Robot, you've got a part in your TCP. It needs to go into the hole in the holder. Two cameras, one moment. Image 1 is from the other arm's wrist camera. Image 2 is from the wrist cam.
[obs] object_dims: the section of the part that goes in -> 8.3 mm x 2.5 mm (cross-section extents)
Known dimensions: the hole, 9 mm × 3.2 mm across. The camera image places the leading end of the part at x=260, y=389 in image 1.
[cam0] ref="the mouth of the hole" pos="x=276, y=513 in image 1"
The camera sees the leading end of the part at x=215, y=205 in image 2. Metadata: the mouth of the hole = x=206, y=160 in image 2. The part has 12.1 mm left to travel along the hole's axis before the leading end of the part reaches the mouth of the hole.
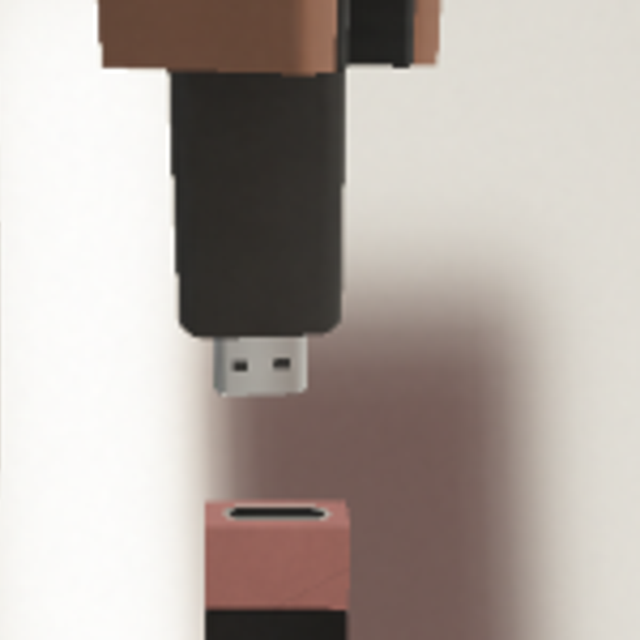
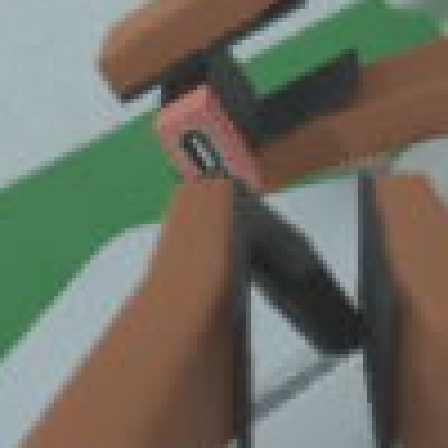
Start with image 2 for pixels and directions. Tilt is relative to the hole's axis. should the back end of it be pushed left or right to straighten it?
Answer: left
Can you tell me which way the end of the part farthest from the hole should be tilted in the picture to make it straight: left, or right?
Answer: Left
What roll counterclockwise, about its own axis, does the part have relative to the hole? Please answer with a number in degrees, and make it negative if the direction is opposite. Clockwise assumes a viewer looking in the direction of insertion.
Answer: 2
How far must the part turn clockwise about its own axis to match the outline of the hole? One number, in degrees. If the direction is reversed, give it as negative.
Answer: 2
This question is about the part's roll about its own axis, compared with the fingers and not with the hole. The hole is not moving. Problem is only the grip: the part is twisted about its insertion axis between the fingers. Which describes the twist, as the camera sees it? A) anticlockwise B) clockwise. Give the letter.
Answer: A
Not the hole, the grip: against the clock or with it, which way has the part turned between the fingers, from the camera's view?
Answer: against
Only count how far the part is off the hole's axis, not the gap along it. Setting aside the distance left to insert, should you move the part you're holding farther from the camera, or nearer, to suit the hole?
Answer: Nearer
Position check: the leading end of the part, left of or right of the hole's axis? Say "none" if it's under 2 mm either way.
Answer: none
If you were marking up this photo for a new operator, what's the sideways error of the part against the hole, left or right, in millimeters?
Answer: Right, 1 mm
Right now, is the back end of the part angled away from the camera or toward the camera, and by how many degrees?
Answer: Toward the camera, 9 degrees
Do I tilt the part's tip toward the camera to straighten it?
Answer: Yes.
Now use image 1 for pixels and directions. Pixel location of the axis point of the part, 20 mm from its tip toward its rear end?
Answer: x=258, y=186
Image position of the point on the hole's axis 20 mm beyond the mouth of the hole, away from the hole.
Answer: x=279, y=301
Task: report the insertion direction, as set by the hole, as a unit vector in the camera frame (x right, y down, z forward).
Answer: [-0.01, 0.93, 0.36]
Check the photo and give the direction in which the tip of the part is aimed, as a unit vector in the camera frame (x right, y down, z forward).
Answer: [0.01, 0.78, 0.62]
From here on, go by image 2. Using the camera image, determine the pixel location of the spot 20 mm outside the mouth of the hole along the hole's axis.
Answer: x=202, y=223
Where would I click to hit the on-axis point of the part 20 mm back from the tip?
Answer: x=263, y=249
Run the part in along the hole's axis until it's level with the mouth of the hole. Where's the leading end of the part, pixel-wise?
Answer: x=217, y=168
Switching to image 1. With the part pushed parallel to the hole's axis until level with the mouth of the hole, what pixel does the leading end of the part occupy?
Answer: x=259, y=515
